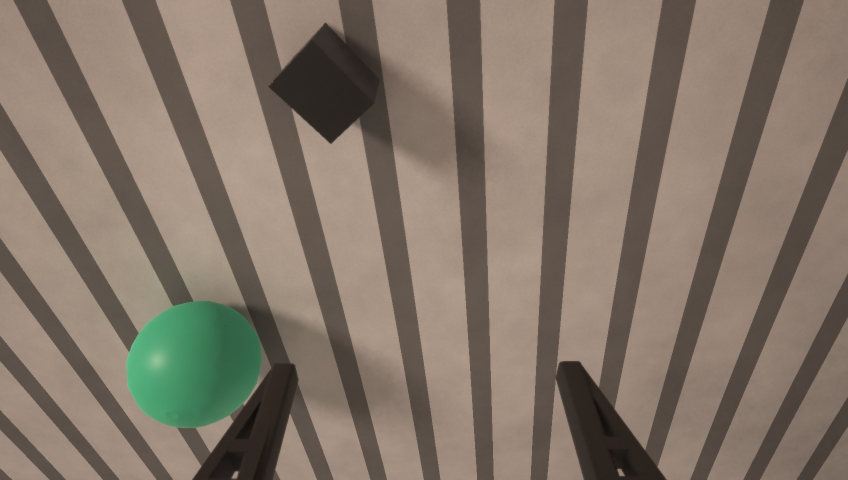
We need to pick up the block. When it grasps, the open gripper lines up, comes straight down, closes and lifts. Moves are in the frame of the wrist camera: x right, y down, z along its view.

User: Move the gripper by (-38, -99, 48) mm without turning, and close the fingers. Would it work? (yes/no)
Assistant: yes

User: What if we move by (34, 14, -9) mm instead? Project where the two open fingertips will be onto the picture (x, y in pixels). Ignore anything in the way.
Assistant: (411, 430) and (689, 428)

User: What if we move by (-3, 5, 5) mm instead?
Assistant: (290, 384) and (541, 382)

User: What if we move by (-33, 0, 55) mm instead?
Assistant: (250, 334) and (437, 333)
